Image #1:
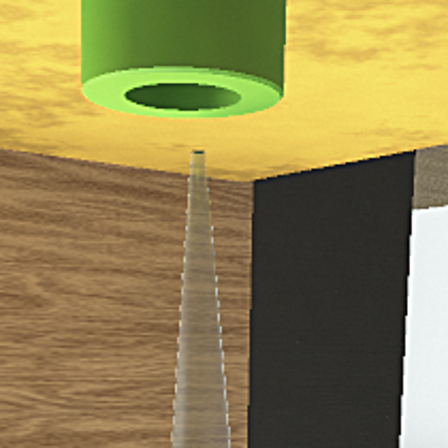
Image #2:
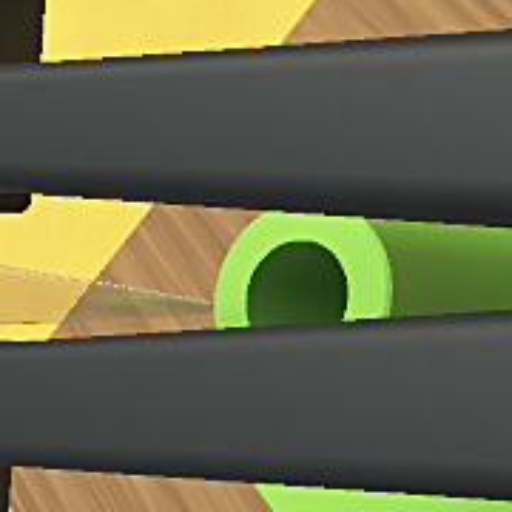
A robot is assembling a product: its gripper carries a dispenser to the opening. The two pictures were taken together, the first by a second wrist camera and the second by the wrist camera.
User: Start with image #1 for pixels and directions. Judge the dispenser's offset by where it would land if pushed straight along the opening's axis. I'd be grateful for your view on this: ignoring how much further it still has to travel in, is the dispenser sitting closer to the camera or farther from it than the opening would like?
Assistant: farther
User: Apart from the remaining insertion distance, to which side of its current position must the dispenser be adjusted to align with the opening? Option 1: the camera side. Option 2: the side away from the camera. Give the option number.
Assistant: 1
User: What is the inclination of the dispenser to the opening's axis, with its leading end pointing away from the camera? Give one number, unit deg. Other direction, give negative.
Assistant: 2
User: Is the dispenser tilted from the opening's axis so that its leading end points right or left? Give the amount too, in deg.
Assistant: Left, 1 deg
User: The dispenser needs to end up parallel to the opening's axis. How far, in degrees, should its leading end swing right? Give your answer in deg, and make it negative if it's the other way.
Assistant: 1
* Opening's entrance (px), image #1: [183, 97]
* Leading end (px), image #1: [198, 151]
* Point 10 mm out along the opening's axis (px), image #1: [182, 187]
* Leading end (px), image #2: [207, 308]
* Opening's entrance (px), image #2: [294, 297]
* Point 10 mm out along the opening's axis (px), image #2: [229, 291]
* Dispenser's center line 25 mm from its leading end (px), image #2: [46, 298]
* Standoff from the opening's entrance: 0.0046 m
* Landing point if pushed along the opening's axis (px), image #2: [235, 311]
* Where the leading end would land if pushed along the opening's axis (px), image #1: [198, 113]
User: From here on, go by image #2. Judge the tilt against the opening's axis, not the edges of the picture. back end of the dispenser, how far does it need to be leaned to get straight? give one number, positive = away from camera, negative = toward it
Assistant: +2°
